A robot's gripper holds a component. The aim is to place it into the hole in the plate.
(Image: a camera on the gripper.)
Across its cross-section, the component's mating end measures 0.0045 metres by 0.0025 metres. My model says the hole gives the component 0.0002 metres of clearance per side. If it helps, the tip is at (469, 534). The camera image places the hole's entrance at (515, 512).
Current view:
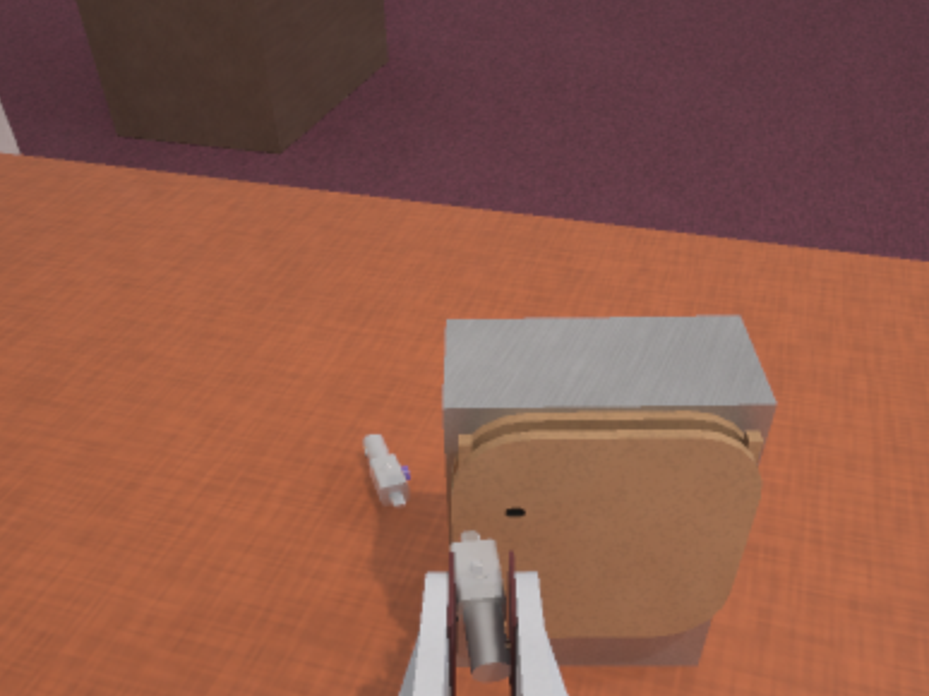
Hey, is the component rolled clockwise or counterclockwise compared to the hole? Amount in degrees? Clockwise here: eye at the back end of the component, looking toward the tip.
Hard to tell from this view: somewhere between 23 deg clockwise and 17 deg counterclockwise. I'd look again from closer, or from another side.
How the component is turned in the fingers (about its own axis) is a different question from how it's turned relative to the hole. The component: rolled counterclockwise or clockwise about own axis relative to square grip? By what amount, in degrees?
Hard to tell from this view: somewhere between 30 deg clockwise and 9 deg counterclockwise. A closer look or another angle would help.
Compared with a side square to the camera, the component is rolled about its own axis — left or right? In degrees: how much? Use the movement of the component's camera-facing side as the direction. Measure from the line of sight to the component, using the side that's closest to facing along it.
Can't tell exactly from this view: probably between 6 deg left and 34 deg right. A closer look or another angle would help.
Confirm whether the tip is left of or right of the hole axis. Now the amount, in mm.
10 mm left
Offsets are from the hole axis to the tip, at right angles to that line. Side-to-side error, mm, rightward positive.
-10 mm
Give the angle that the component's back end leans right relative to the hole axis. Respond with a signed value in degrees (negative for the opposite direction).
7
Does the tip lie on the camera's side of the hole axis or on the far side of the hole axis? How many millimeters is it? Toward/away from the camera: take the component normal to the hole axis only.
1 mm to the camera's side
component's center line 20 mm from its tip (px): (480, 601)
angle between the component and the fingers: 8 deg
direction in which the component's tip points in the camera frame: [-0.11, -0.72, 0.68]
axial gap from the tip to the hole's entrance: 8 mm
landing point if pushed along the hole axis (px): (469, 510)
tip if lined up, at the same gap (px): (516, 536)
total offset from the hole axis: 11 mm
